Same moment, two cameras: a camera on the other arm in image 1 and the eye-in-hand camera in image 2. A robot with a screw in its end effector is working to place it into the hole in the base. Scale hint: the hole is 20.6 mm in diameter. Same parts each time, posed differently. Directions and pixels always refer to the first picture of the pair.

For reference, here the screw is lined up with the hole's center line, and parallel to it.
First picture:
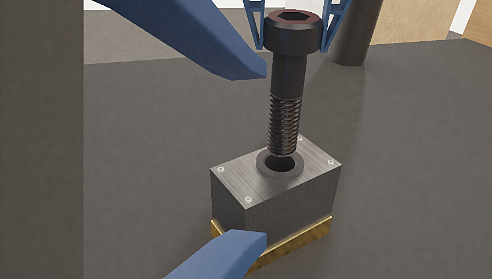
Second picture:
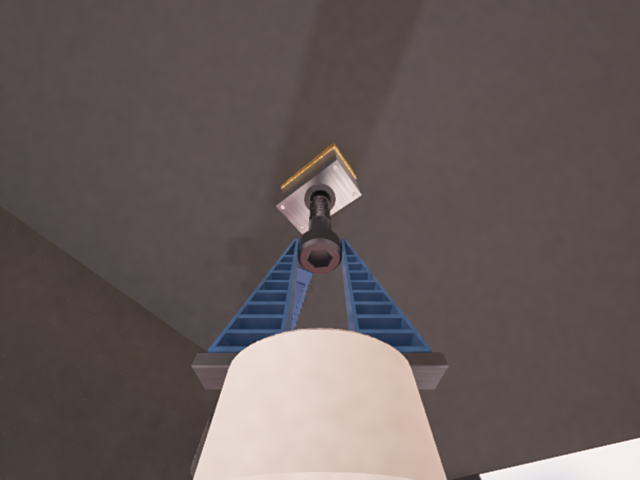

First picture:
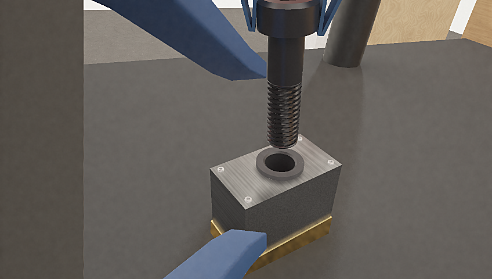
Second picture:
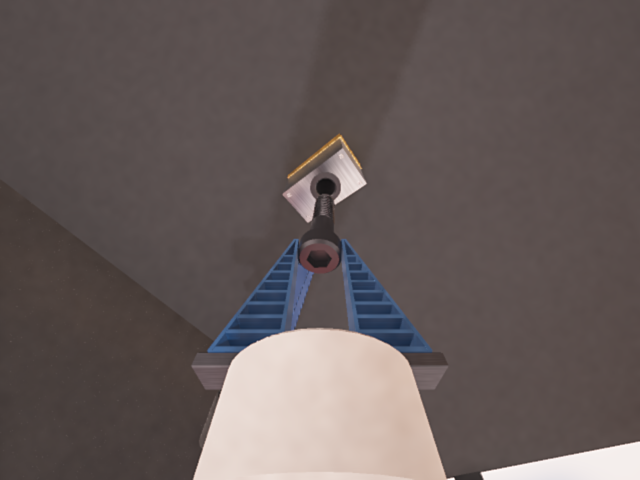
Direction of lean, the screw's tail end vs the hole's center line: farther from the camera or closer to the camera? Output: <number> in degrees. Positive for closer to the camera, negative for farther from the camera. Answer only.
1.0
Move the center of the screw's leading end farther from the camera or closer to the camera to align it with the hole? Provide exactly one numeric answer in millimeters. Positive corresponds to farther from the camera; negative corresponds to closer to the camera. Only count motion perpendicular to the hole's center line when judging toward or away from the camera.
6.5
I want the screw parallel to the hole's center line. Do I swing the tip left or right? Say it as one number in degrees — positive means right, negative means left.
-2.4
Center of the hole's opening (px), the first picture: [280, 161]

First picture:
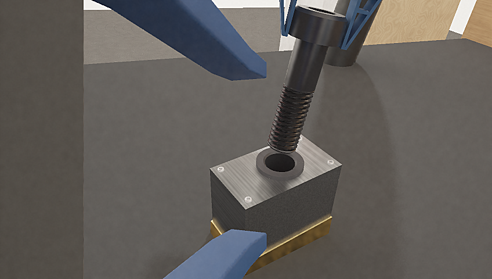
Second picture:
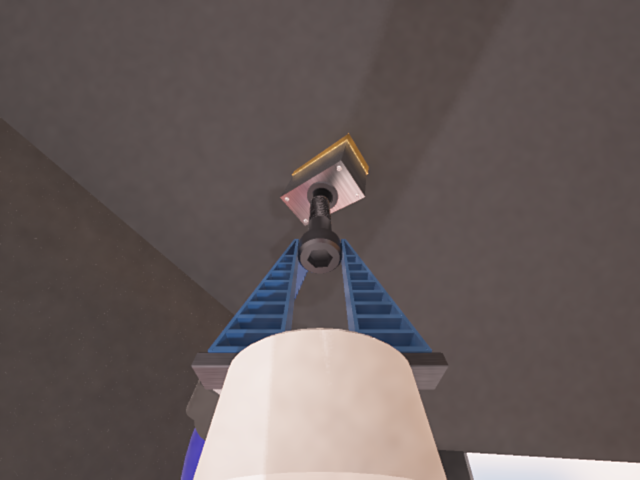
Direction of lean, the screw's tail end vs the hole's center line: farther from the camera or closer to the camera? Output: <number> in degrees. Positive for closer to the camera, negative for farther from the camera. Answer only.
-9.5
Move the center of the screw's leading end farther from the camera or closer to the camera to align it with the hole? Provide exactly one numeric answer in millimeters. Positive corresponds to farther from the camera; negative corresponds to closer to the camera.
0.3
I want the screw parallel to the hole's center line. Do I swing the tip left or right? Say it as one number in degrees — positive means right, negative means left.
9.9
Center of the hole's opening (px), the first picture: [280, 161]

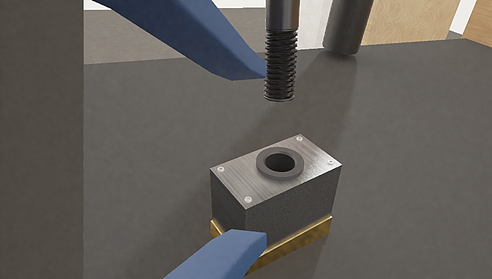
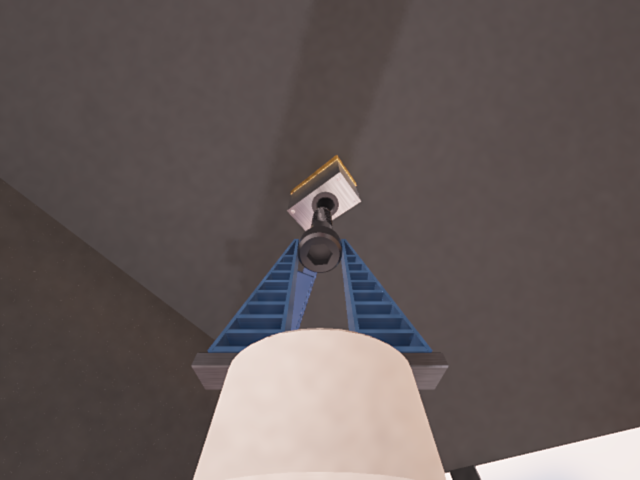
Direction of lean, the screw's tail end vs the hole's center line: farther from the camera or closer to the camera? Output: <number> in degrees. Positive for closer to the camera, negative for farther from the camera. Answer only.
-10.5
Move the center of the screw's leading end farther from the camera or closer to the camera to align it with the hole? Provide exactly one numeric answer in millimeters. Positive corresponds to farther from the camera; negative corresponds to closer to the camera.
-8.8
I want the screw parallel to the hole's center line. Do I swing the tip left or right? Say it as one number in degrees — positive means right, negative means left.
-2.4
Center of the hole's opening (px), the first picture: [280, 161]

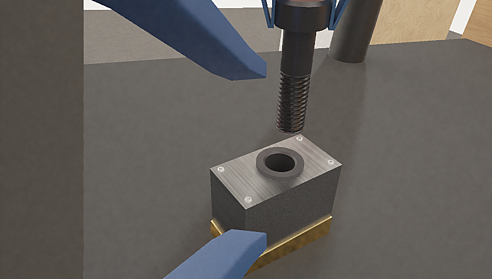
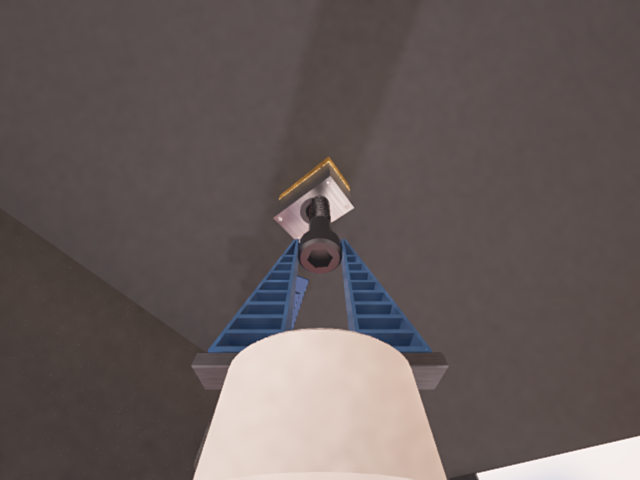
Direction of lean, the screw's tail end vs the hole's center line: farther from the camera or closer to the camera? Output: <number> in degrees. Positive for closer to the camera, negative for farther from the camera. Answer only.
0.0
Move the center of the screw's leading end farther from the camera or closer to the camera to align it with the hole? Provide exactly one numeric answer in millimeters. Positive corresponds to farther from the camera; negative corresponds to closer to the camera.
-18.0
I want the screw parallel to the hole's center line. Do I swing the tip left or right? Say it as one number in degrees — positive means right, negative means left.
0.0
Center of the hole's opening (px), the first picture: [280, 161]

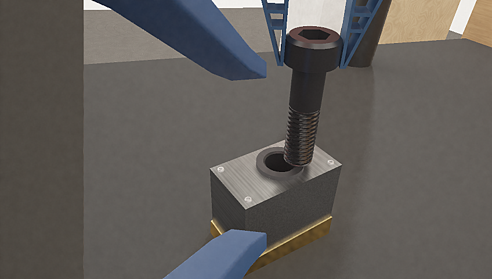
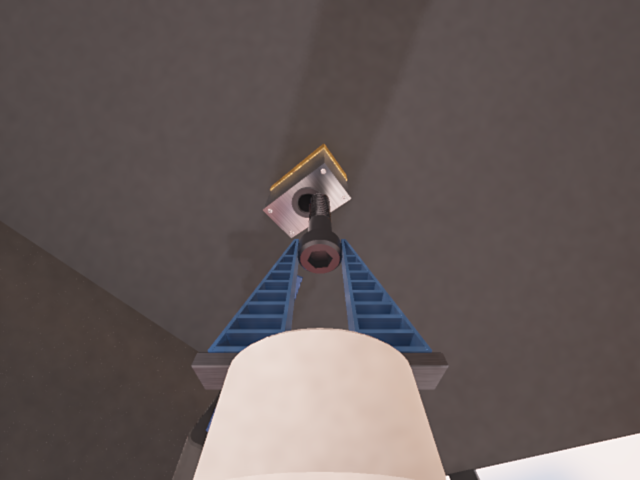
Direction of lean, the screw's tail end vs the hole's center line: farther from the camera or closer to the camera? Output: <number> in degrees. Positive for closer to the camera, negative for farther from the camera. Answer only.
1.4
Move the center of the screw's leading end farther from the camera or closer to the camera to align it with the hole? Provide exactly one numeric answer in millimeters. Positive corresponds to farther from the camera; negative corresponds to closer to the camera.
-4.1
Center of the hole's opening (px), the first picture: [280, 161]
